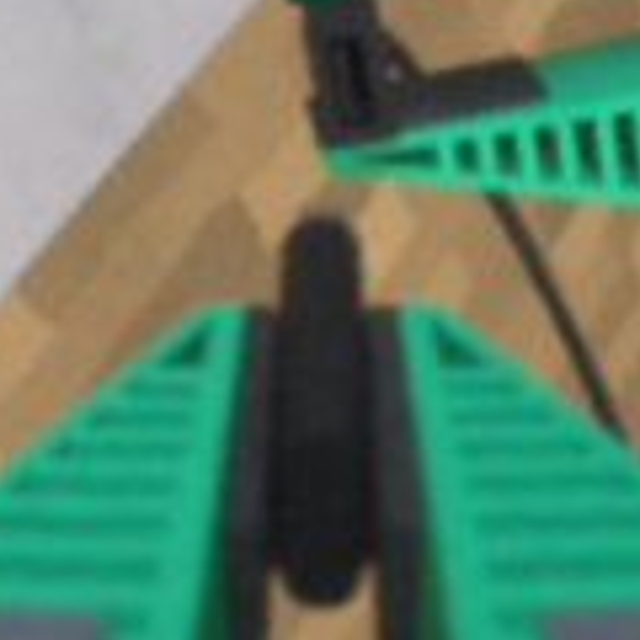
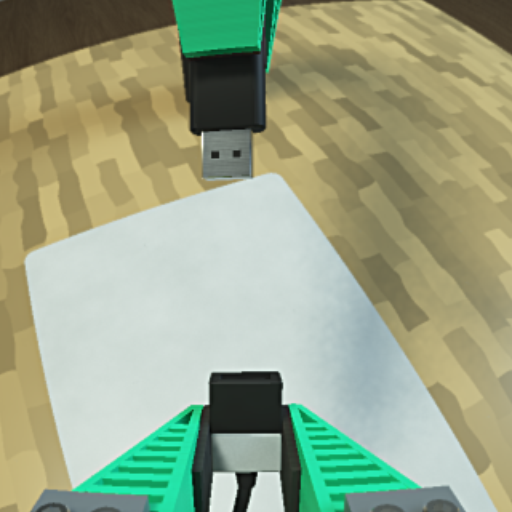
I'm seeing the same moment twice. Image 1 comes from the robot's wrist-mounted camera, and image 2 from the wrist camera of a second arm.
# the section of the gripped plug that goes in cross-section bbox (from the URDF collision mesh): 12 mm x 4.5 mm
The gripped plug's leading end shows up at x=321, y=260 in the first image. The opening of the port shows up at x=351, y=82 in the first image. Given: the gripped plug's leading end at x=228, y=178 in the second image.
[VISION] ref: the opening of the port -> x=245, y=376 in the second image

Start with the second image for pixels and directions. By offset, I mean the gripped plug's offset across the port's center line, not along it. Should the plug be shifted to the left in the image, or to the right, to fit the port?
It should be shifted to the right.

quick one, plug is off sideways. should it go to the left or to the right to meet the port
to the right

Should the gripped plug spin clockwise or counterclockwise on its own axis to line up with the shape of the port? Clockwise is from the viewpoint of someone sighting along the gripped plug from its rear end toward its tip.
Counterclockwise

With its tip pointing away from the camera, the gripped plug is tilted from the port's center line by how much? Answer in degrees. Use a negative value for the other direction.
0

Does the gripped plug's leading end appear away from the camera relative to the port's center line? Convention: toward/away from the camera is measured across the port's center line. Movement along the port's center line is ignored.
Yes

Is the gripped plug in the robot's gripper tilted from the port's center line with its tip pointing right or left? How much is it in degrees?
0 degrees
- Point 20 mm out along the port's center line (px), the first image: x=355, y=130
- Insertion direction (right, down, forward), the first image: [0.03, -0.29, 0.96]
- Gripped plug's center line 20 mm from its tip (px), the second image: x=227, y=101
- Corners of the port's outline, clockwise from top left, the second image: x=220, y=374, x=270, y=373, x=271, y=378, x=219, y=379
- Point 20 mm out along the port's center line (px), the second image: x=244, y=294
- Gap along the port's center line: 48.1 mm
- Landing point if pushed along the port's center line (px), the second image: x=231, y=371
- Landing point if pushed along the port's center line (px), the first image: x=320, y=115

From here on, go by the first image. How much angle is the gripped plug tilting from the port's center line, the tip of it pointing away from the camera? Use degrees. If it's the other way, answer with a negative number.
0

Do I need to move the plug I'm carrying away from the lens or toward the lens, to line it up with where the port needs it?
I need to move it toward the lens.

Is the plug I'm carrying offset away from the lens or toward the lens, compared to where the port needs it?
It's offset away from the lens.
